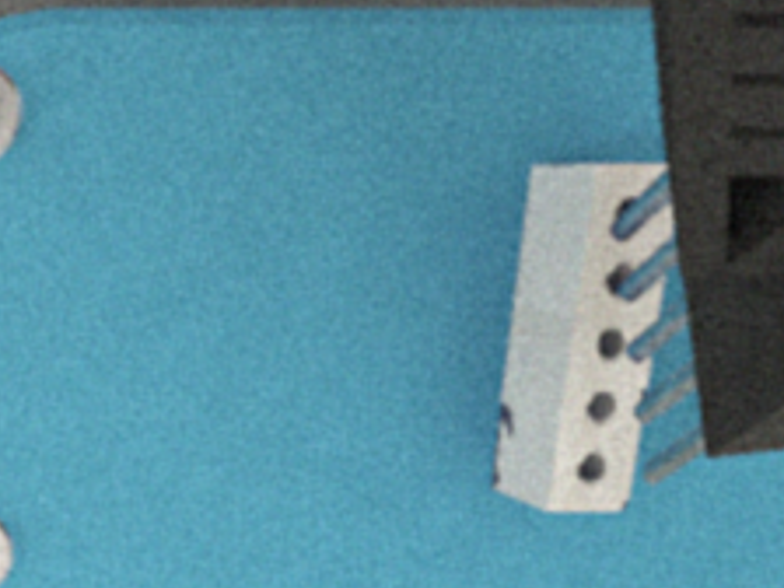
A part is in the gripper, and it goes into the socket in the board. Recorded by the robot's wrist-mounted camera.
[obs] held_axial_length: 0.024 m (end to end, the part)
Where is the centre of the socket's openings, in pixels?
[612, 344]
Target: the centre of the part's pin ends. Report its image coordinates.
[636, 351]
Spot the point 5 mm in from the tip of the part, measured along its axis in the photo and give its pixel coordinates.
[681, 314]
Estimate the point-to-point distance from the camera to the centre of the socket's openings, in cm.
12.8 cm
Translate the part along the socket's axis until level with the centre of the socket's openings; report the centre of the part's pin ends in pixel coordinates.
[612, 346]
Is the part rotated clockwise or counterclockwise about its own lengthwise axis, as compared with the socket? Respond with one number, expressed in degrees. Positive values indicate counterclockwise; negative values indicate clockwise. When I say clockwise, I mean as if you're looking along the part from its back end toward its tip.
+5.4
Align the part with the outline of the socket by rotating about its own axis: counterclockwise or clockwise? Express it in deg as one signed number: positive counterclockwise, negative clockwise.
-5.4
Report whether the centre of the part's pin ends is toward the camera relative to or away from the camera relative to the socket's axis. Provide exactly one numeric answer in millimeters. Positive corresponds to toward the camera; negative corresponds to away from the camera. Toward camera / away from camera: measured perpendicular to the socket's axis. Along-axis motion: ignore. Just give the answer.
0
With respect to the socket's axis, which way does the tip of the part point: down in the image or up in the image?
Down
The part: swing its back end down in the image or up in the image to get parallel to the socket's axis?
Down
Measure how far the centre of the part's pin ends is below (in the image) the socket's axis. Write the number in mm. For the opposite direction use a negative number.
0
